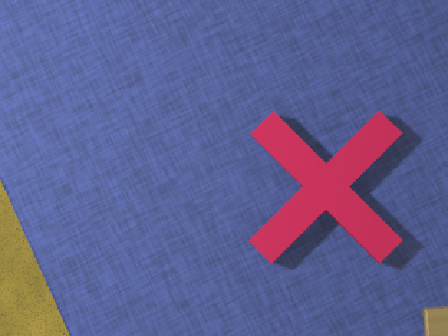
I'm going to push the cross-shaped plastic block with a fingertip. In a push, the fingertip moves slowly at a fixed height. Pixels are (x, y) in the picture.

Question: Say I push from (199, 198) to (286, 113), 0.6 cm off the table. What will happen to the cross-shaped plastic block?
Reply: It slides, and turns clockwise by about 25° (seen from above).
